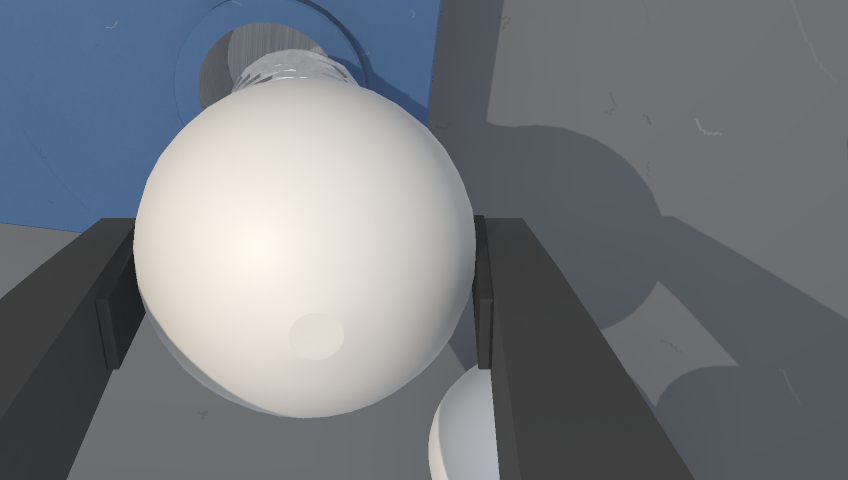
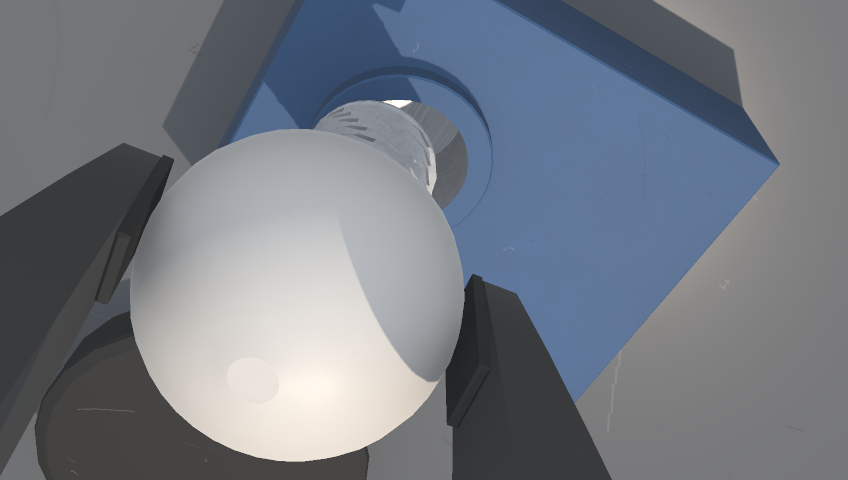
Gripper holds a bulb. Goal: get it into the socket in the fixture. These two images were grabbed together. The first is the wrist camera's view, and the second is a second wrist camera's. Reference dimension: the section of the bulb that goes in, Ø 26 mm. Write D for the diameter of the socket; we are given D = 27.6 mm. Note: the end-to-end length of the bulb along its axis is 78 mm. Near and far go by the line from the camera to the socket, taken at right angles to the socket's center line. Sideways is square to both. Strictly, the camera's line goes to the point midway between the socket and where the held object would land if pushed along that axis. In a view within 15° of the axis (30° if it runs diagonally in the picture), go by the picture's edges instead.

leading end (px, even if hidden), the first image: [296, 112]
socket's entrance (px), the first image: [269, 93]
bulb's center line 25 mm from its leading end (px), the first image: [300, 164]
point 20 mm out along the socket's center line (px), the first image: [248, 124]
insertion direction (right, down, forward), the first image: [0.04, -0.40, 0.92]
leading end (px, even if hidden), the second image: [372, 161]
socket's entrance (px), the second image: [399, 163]
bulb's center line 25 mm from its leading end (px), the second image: [344, 212]
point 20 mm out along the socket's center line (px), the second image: [397, 214]
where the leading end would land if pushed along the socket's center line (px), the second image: [373, 145]
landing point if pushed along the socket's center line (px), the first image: [301, 102]

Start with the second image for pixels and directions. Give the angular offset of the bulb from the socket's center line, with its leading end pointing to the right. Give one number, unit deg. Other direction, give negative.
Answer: 8.8

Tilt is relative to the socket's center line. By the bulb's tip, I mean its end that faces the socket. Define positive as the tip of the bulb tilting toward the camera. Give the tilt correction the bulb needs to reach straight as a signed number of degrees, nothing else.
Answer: 6.9

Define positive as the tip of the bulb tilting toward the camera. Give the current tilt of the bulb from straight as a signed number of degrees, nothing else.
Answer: -6.9

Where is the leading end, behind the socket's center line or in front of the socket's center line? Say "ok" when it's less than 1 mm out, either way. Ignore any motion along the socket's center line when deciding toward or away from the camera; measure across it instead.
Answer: in front

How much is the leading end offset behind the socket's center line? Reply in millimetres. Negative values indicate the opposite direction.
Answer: -3.6

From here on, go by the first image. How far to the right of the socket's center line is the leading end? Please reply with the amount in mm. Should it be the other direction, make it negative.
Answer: 6.1

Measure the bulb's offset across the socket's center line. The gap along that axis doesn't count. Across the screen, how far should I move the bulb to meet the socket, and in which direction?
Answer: 6.1 mm to the left
